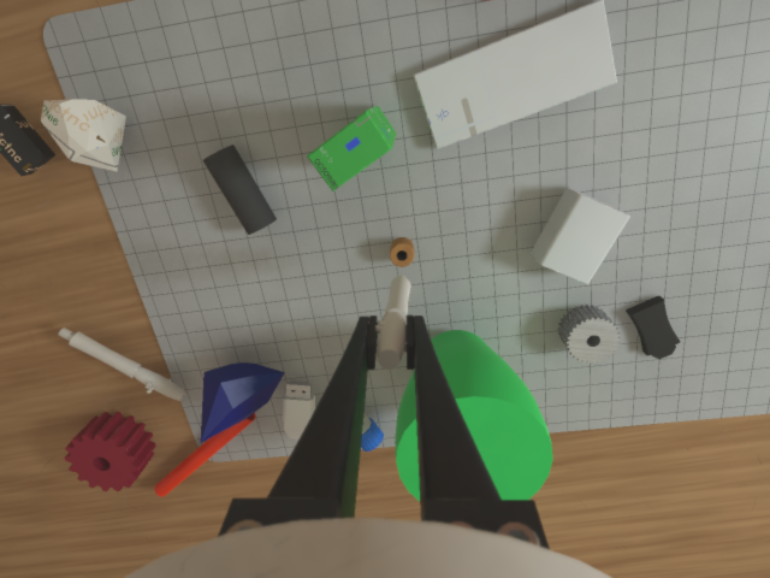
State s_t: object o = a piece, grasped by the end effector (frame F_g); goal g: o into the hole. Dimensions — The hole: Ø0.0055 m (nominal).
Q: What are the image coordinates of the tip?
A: [401, 280]

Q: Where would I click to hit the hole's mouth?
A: [401, 255]

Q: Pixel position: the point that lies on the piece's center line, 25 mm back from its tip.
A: [398, 300]

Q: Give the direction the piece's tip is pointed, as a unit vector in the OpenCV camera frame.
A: [0.08, -0.32, 0.94]

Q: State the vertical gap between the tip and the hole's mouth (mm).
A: 30

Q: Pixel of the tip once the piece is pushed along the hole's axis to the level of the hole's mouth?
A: [402, 258]

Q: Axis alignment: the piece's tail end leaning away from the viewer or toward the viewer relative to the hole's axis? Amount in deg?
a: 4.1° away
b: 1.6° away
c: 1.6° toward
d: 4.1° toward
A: d

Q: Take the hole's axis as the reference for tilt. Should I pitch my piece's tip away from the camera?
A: No.

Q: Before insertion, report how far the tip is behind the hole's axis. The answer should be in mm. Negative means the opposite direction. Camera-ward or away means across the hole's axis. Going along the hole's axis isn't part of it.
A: 1

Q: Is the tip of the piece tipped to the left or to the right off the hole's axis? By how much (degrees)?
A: 2.0° right

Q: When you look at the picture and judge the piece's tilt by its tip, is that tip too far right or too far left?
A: The tip is too far right.

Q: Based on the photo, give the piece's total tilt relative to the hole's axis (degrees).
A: 4.6
